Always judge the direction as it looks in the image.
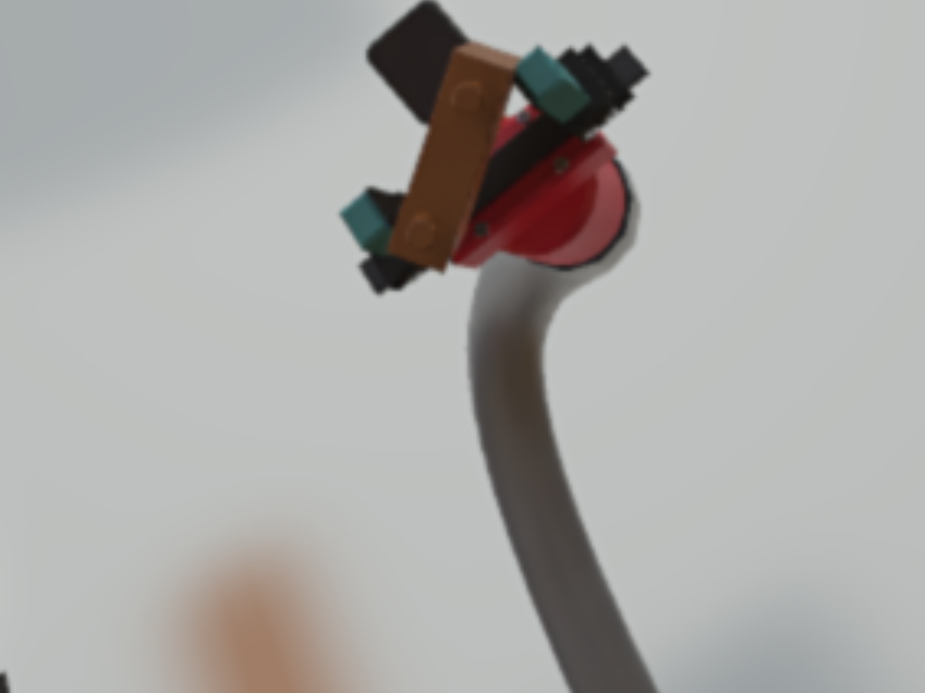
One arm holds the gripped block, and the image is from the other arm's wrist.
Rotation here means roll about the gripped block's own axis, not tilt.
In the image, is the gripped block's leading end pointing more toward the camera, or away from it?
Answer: Toward
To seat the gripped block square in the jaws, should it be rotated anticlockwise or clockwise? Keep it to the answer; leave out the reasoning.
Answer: Clockwise
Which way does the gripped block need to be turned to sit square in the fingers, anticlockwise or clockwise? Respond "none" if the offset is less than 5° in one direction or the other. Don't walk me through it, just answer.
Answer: Clockwise
